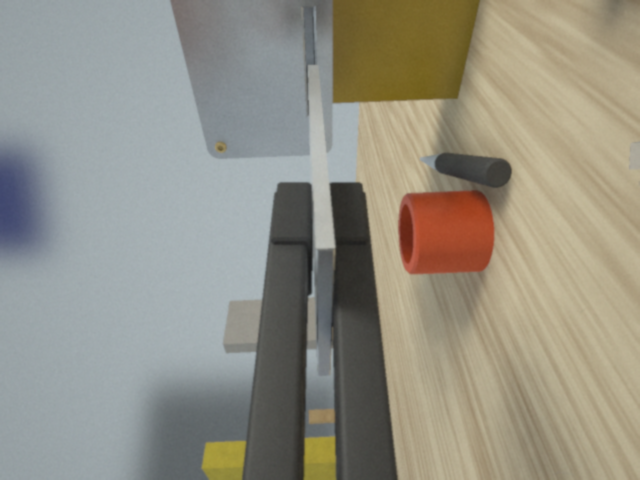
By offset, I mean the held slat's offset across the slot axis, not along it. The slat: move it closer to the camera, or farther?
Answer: Closer
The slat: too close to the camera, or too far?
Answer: Too far
